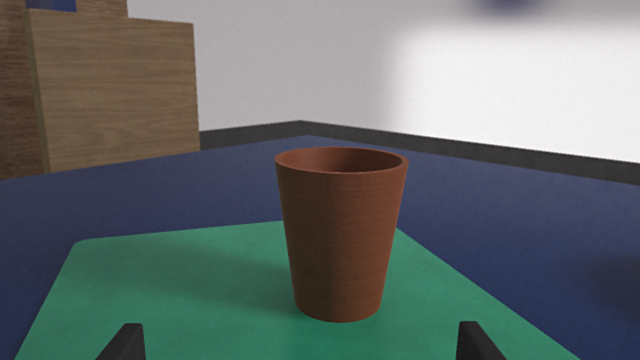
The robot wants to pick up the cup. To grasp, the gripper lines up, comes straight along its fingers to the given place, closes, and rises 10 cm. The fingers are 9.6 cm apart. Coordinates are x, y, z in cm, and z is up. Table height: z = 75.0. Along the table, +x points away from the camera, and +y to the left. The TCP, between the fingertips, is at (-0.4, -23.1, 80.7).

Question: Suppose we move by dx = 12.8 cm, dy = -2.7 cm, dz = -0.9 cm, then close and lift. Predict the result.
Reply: It's held firmly, and lifts cleanly.

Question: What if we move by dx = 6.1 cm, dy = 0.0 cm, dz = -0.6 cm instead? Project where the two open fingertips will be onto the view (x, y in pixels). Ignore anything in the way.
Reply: (198, 279) and (415, 278)

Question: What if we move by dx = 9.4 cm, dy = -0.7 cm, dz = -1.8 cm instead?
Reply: (229, 270) and (413, 269)
